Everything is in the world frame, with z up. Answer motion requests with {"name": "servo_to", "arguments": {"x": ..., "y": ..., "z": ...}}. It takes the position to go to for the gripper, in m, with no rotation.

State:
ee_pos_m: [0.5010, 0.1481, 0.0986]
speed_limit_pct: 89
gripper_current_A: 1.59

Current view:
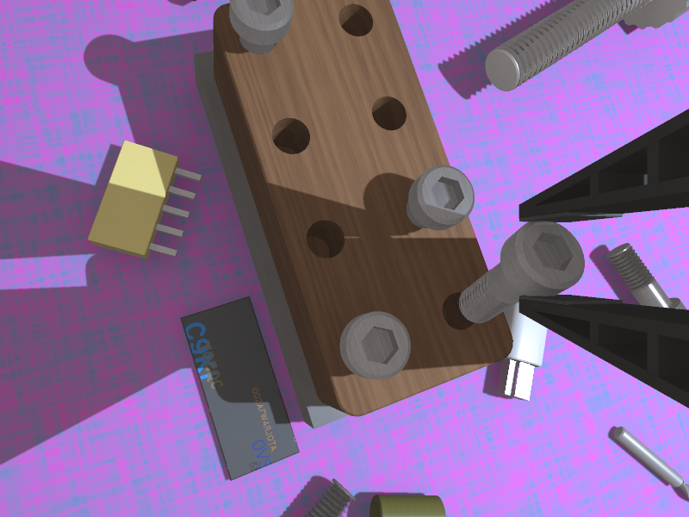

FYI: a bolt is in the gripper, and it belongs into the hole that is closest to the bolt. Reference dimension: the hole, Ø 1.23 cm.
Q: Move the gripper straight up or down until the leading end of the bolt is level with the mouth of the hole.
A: {"name": "servo_to", "arguments": {"x": 0.5010, "y": 0.1481, "z": 0.0921}}

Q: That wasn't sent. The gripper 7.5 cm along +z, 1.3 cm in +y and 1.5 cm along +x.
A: {"name": "servo_to", "arguments": {"x": 0.5160, "y": 0.1611, "z": 0.1736}}
